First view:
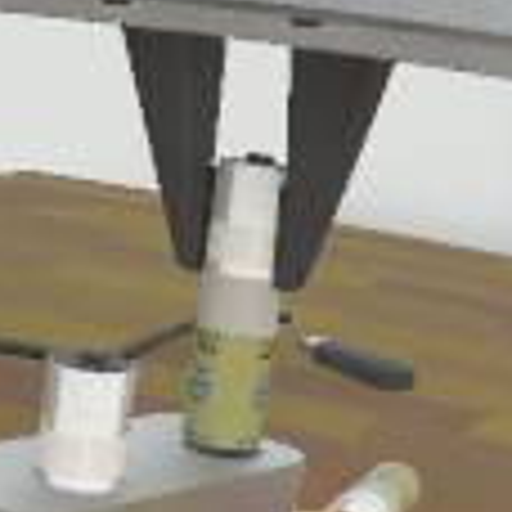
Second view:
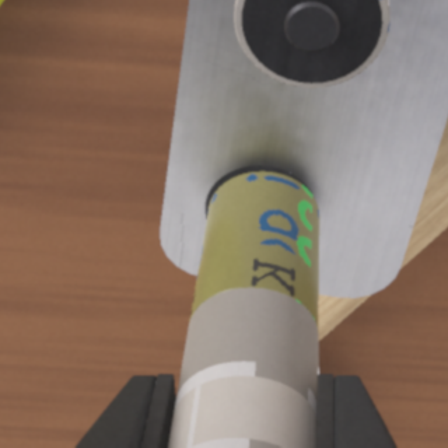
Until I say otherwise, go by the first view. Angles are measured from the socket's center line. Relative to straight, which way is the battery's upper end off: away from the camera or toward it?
Its upper end is off away from the camera.

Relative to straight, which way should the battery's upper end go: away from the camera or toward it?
Its upper end should go toward the camera.

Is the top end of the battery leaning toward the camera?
No

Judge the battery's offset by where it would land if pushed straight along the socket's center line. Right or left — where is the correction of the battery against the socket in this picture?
Right
